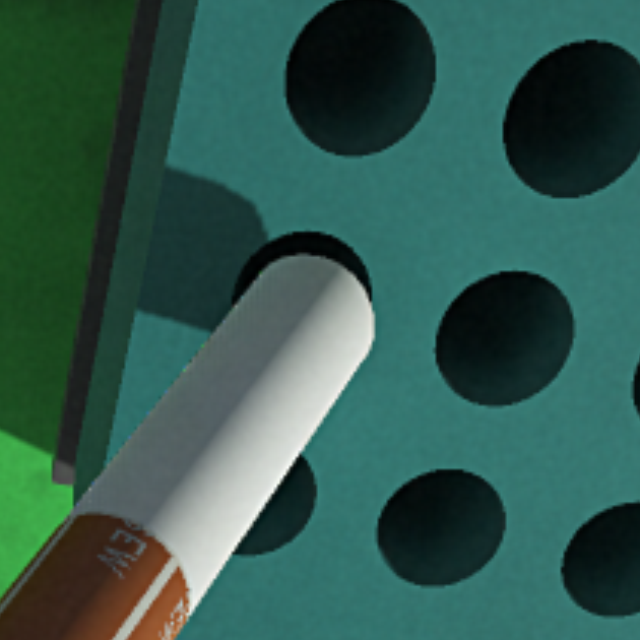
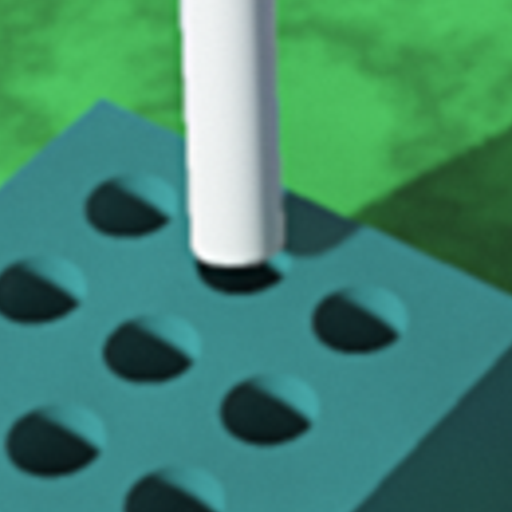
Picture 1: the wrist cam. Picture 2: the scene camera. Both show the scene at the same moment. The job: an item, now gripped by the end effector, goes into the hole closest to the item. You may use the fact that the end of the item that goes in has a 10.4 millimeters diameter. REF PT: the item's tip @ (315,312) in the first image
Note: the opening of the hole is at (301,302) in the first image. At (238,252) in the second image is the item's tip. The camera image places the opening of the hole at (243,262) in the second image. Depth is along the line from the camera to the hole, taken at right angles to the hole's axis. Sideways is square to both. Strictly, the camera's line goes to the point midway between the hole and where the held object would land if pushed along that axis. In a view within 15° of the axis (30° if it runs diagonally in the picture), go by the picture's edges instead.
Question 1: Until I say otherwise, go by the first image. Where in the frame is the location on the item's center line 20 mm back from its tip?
(213,450)
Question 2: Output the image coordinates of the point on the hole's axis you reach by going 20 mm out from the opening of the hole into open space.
(331,398)
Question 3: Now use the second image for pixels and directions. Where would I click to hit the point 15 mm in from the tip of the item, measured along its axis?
(234,126)
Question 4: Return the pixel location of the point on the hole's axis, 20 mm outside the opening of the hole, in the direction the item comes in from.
(229,136)
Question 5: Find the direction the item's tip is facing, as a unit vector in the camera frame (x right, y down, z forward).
[-0.01, 0.95, 0.31]
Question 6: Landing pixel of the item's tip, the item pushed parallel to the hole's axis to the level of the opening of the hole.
(240,266)
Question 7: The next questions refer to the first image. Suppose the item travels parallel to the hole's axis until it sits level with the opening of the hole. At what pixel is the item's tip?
(311,301)
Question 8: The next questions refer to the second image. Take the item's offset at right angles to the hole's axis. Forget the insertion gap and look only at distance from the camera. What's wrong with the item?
Too close to the camera.
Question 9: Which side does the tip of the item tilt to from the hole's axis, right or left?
Left
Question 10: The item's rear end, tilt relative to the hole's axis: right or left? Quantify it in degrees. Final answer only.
4° right
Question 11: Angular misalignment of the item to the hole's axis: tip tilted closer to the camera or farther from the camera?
Closer
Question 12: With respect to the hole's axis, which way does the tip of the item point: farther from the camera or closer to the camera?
Closer
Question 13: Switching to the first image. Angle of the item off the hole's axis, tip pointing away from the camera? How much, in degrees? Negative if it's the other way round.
-1
